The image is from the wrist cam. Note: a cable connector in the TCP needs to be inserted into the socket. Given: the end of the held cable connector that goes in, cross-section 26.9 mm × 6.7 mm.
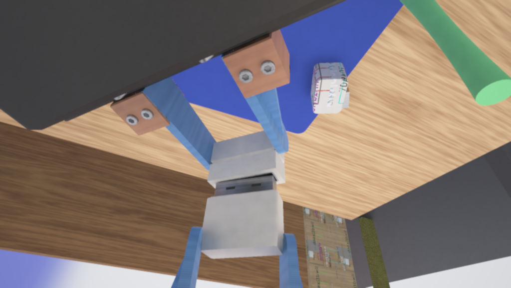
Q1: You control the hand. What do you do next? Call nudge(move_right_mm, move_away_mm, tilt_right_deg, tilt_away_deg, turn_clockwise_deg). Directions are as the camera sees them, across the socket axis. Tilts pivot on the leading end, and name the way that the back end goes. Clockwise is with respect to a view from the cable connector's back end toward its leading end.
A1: nudge(0.0, -0.1, 0, 1, -6)
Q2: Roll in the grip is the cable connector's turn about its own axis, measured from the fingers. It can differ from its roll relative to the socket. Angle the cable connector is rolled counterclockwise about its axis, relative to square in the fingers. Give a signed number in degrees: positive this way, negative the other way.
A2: 23
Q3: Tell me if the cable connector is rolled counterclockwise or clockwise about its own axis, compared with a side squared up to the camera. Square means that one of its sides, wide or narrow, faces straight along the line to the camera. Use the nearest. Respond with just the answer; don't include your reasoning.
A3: counterclockwise
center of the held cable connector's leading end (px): [246, 182]
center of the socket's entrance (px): [246, 182]
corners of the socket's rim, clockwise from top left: [215, 183], [271, 172], [277, 180], [223, 190]
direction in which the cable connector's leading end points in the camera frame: [0.04, -0.77, 0.63]
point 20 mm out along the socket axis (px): [243, 225]
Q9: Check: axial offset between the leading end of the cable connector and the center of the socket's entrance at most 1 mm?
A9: yes
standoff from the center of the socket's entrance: 0 mm
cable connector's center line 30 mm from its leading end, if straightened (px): [241, 251]
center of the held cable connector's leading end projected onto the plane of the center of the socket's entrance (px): [246, 182]
